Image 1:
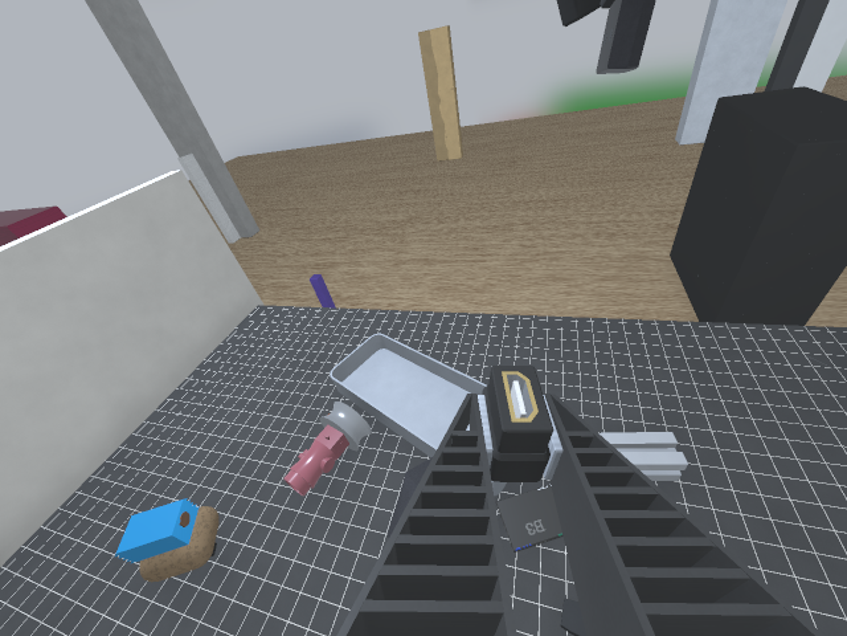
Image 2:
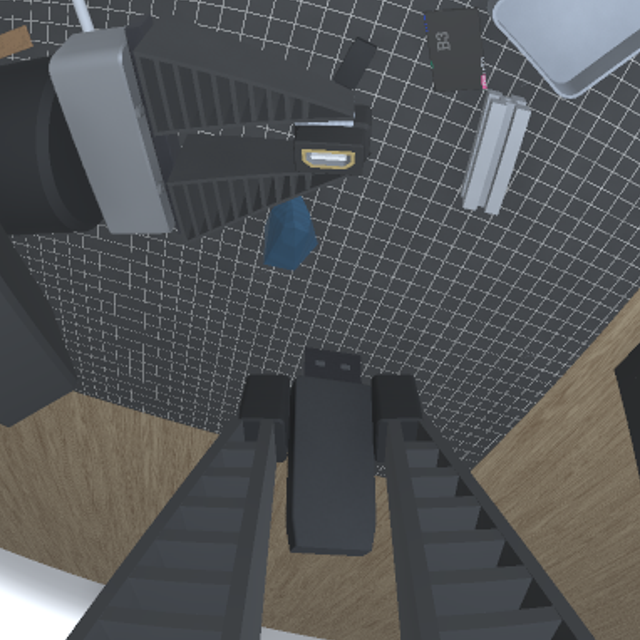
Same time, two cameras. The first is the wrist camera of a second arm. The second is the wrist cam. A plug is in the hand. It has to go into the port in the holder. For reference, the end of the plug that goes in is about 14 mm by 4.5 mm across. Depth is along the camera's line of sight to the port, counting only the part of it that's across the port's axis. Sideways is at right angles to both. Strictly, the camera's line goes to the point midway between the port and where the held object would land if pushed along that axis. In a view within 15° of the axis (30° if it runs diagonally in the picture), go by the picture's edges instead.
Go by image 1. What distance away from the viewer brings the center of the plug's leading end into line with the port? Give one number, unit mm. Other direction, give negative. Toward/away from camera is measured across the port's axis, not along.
-9.9
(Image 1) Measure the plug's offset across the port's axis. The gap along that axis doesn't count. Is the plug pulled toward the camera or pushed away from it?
pushed
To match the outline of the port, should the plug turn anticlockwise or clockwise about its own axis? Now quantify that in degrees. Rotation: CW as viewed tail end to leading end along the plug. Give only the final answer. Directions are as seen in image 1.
anticlockwise, 15°
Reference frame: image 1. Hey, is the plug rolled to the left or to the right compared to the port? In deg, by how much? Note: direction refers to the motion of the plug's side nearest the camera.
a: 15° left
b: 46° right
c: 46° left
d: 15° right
a
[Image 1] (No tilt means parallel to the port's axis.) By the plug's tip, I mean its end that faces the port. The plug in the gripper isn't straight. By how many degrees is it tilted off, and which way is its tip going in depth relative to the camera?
6°, tip toward the camera
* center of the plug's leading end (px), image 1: (615, 71)
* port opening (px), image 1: (520, 394)
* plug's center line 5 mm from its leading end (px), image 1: (625, 30)
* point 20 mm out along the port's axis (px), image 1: (533, 340)
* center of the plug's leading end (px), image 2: (330, 355)
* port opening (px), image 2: (328, 159)
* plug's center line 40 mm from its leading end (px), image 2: (330, 513)
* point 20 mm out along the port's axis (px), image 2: (320, 199)
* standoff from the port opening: 70.2 mm
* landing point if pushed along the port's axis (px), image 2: (353, 174)
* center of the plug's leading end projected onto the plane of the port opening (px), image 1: (533, 371)
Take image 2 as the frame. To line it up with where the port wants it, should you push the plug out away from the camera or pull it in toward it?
Pull in
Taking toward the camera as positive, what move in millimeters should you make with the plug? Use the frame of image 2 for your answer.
4.7 mm
